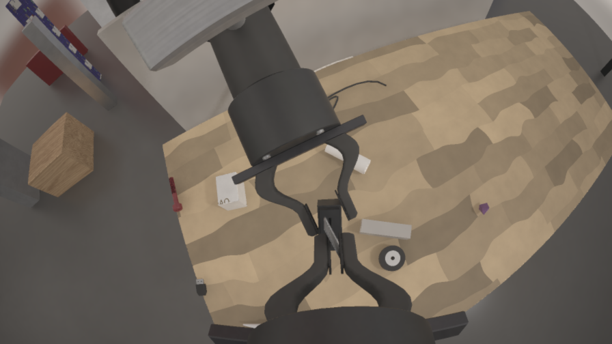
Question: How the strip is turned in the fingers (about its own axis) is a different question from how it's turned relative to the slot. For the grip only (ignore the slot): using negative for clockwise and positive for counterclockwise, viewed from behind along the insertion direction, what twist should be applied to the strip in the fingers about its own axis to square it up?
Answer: -24.8°

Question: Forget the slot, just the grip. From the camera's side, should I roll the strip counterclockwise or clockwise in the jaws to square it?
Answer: clockwise

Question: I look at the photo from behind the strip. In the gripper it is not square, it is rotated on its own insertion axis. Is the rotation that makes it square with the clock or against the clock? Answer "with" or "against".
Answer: with

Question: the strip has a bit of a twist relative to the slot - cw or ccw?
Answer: ccw

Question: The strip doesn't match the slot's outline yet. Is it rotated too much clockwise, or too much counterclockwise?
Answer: It's rotated too much counterclockwise.

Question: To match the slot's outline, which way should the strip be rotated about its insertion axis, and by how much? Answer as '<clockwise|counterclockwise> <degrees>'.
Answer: clockwise 24.8

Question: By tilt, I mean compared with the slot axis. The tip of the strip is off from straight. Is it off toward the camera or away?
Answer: away

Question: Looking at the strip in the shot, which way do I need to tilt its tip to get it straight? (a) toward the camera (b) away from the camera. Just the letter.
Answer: a

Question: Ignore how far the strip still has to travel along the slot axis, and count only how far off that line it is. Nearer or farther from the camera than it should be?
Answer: nearer

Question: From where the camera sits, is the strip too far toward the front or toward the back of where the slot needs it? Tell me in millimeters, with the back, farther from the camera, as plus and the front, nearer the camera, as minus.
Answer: -5 mm

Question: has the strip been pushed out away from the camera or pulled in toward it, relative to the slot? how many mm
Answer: pulled in toward the camera, 5 mm
